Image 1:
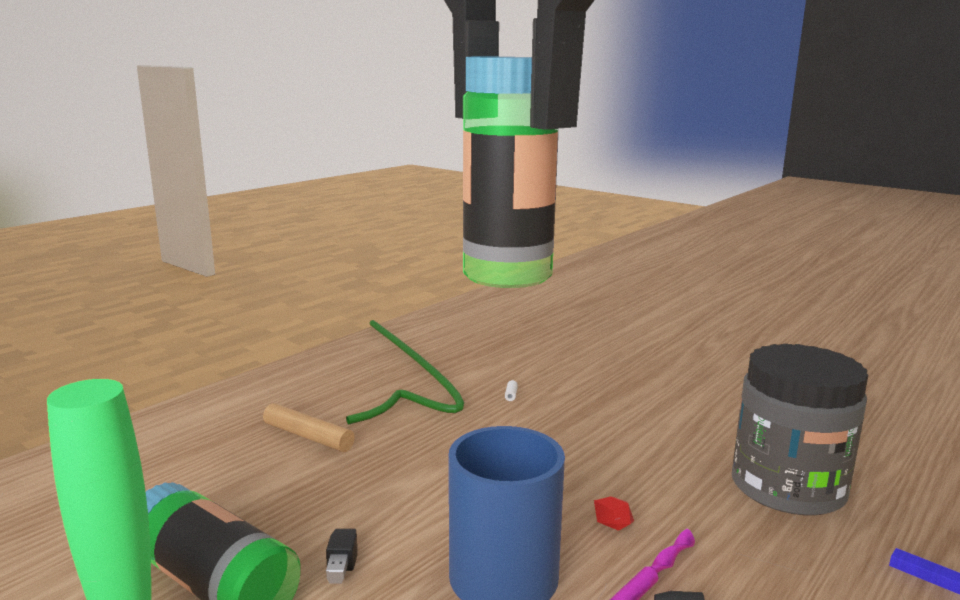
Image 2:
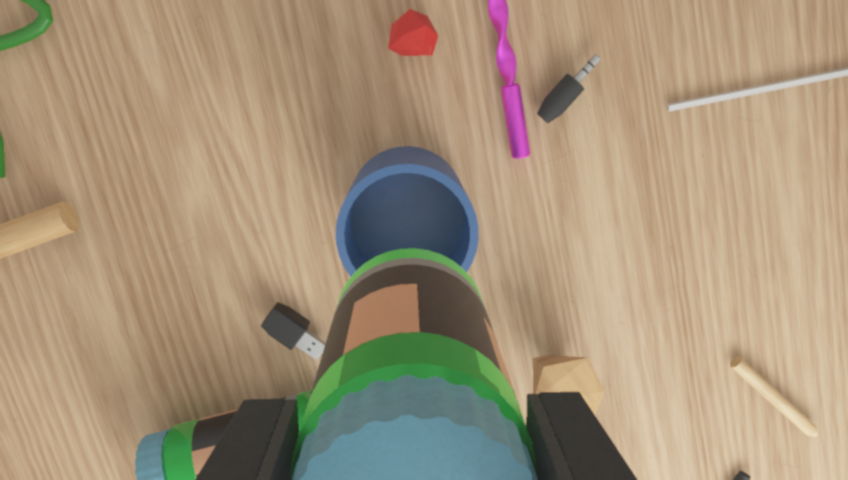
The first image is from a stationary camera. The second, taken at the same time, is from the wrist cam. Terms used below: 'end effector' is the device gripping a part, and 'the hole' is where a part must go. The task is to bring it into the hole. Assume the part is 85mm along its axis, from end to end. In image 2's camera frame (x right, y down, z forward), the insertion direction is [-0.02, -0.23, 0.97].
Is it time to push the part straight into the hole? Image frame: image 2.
Yes. It's lined up and straight, so guide it straight in.
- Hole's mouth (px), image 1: [506, 453]
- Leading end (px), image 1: [507, 276]
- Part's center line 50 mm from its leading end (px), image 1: [510, 152]
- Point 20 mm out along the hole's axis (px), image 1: [507, 413]
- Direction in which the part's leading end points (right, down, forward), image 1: [-0.01, 0.95, 0.32]
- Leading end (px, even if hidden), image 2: [410, 318]
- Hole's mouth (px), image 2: [407, 235]
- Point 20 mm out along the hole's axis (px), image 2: [407, 248]
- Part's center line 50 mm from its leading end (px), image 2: [412, 412]
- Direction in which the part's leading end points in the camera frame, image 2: [-0.03, -0.23, 0.97]
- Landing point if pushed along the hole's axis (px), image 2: [409, 241]
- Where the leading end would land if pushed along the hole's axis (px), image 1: [503, 455]
